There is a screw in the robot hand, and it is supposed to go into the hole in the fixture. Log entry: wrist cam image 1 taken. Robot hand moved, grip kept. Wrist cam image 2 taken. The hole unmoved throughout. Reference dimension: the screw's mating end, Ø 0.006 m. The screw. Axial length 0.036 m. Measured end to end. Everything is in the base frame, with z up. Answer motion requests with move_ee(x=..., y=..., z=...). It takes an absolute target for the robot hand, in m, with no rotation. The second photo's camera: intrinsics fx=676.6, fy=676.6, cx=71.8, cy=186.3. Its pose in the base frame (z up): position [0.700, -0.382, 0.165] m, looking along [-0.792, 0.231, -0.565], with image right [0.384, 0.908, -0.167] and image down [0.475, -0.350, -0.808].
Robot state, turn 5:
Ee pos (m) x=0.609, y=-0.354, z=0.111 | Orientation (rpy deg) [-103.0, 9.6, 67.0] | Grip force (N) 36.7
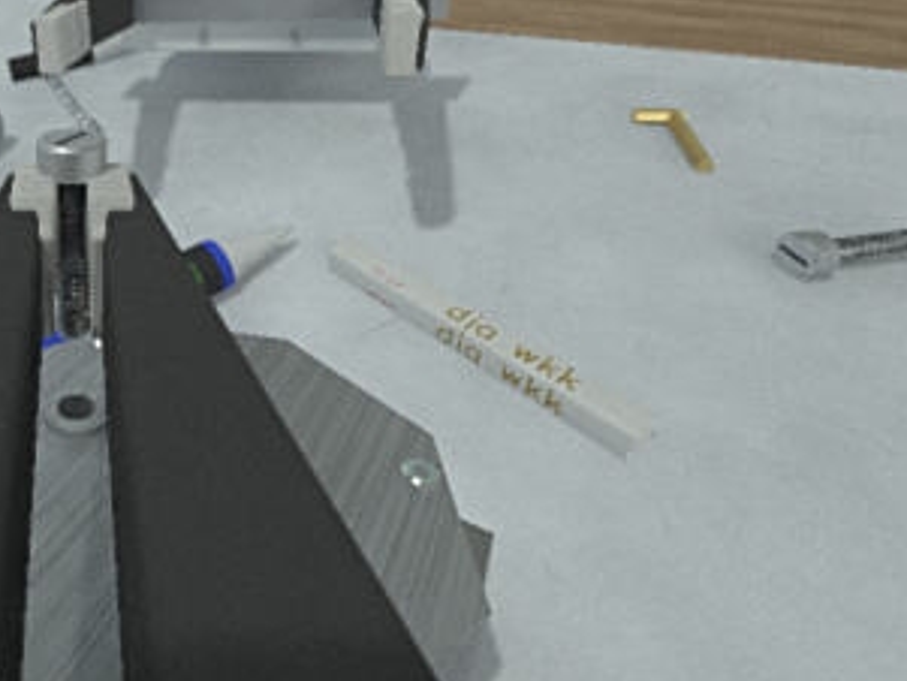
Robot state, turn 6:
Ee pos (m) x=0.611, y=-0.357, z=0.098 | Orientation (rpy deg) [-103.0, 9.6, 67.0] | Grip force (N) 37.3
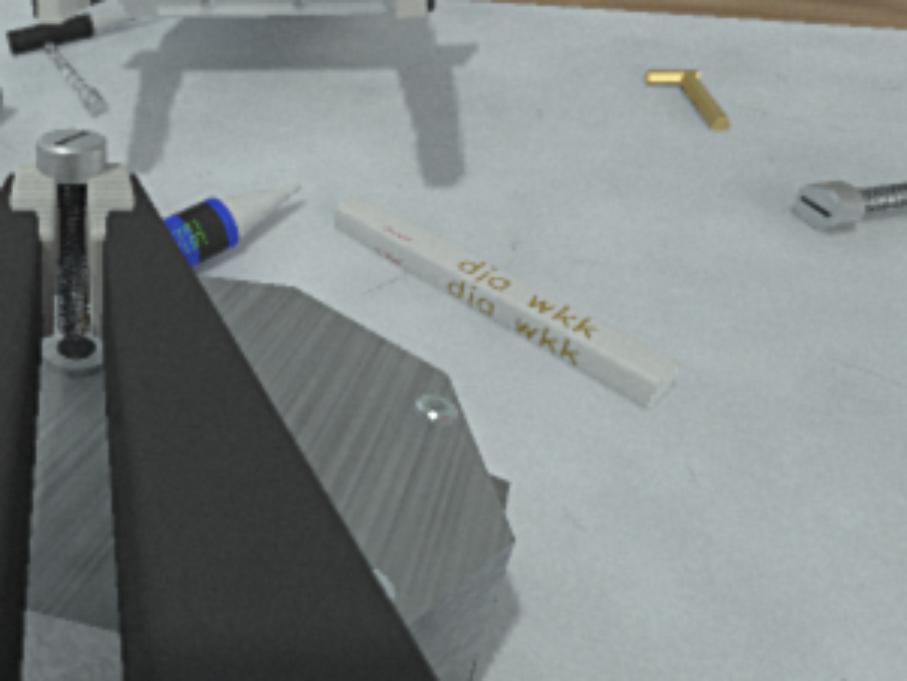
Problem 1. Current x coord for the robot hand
0.611

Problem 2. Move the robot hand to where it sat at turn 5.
move_ee(x=0.609, y=-0.354, z=0.111)
